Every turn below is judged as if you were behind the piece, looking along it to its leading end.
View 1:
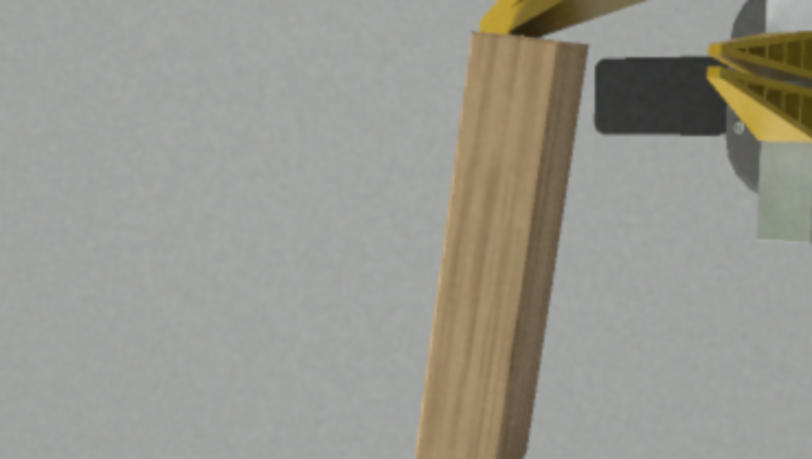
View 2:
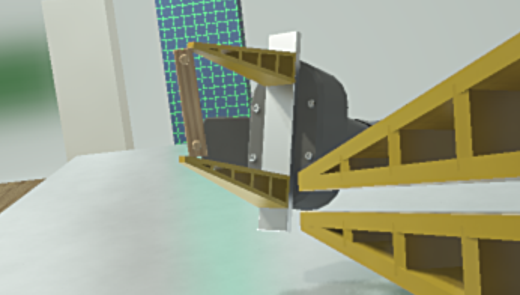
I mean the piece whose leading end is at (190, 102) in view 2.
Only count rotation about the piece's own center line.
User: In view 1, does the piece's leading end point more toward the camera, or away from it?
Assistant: away

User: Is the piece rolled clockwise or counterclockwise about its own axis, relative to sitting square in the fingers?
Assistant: clockwise

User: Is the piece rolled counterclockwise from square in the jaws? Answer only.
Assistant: no
